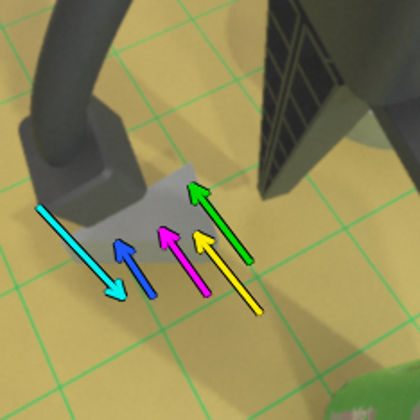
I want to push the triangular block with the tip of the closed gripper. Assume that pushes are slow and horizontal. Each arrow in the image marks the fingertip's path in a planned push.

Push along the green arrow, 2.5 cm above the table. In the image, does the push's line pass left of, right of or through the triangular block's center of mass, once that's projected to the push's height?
Right of it

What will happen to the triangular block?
It slides, and turns counterclockwise by about 10° (seen from above).
